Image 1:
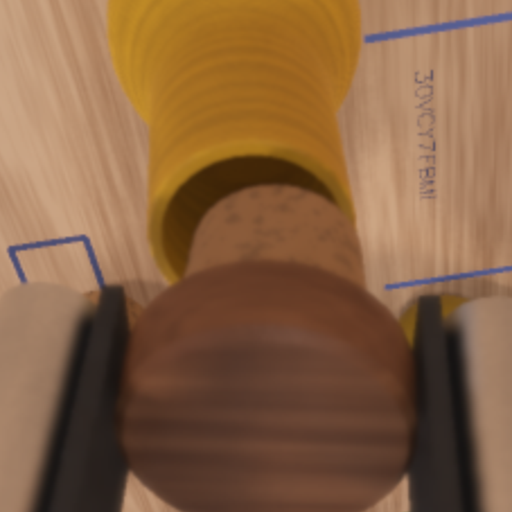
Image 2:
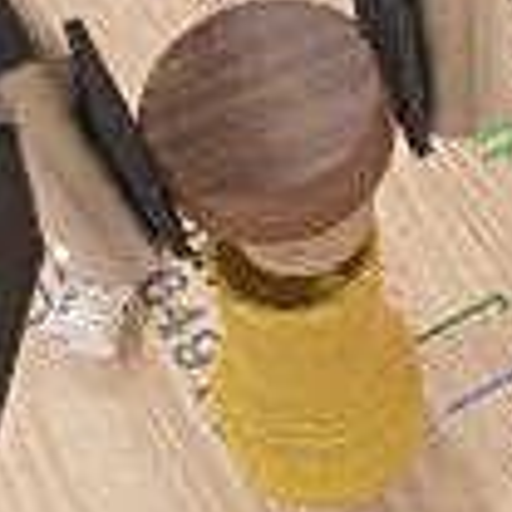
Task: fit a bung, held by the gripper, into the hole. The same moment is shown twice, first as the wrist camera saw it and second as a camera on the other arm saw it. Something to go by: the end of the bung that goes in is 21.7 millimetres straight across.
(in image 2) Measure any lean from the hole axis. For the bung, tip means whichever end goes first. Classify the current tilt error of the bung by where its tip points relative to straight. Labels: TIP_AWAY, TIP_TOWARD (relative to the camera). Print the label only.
TIP_AWAY

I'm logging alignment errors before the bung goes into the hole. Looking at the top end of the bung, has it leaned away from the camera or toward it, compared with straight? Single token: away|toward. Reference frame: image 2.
toward

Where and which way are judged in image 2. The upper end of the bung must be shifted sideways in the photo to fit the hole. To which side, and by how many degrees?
Right, 6°

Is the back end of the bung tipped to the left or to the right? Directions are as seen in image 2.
left

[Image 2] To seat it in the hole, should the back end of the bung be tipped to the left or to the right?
right

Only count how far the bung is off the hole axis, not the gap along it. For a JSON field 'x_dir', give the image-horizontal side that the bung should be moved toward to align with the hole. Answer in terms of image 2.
left

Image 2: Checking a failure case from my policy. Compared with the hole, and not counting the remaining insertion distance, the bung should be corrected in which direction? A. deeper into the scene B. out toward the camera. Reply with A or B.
B

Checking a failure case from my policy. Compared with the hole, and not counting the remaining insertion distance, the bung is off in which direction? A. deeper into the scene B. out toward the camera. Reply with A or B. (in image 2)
A

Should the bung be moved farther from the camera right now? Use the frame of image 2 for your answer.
No
